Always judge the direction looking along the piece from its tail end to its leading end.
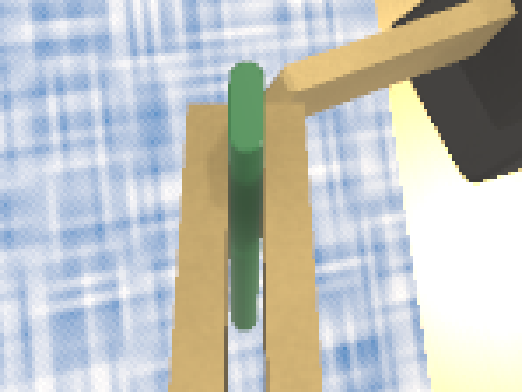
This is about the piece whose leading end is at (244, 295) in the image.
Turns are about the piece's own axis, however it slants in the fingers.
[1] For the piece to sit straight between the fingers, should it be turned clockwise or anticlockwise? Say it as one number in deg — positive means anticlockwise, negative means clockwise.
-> 0.0
